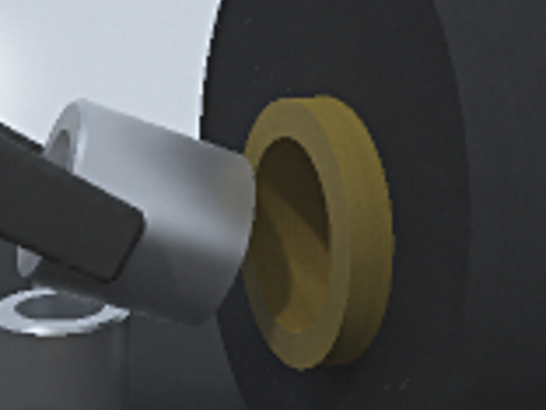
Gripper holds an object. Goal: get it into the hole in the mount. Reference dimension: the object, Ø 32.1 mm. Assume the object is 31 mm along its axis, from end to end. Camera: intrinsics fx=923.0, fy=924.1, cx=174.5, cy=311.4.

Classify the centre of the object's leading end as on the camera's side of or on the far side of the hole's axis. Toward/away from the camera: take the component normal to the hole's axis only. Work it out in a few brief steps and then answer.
Leading end at (210, 240), hole at (286, 235)
Gap along the axis ≈ 9.7 mm
Pushed straight in, it lands at (260, 236)
Its miss has a component of 25.8 px away from the camera
Scale that way ≈ 2.25 px/mm
Offset = 25.8 / 2.25 = 11.5 mm
Answer: Far side

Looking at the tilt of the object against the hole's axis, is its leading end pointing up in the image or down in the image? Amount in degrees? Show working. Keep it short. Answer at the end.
Leading end at (210, 240)
10 mm back along its center line: (159, 224)
If it were straight, that would be at (156, 245)
The difference has a component of 19.9 px up in the image
At about 5.73 px/mm, that's 19.9 / 5.73 = 3.5 mm
Its tail end leans asin(3.5 / 10) = 20° that way, so its leading end points down in the image
Answer: Down, 20°

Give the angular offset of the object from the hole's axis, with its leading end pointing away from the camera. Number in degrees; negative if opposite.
4
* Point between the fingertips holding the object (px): (100, 223)
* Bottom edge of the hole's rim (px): (293, 332)
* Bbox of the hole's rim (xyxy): [249, 136, 331, 332]
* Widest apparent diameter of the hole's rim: 196 px
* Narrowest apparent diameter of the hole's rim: 80 px
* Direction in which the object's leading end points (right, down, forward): [0.90, 0.25, 0.36]
